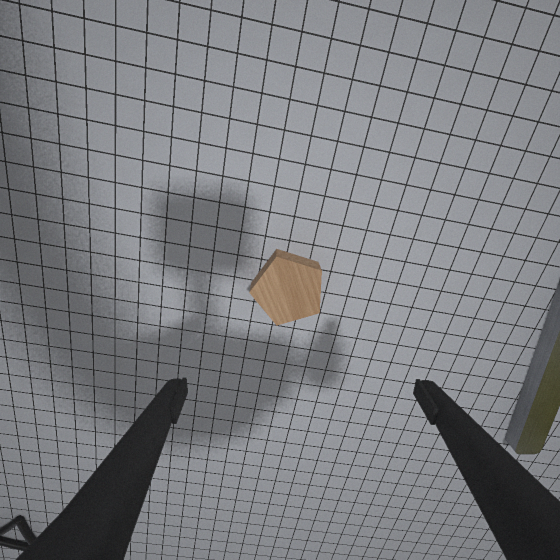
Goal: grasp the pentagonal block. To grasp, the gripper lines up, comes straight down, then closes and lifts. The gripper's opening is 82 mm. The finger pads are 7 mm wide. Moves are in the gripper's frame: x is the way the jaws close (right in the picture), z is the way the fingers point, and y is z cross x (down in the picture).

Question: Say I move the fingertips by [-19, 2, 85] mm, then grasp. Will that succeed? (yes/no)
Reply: yes
